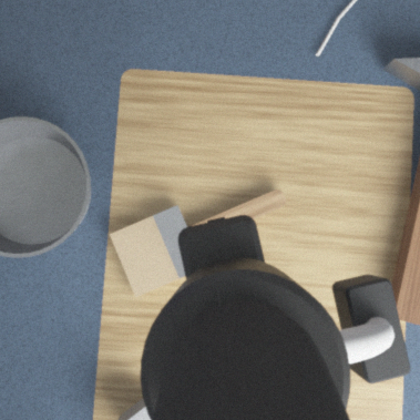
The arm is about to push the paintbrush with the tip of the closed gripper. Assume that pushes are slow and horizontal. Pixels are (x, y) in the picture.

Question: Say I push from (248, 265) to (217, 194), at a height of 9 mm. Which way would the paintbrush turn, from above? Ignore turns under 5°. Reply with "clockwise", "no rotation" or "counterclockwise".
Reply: counterclockwise
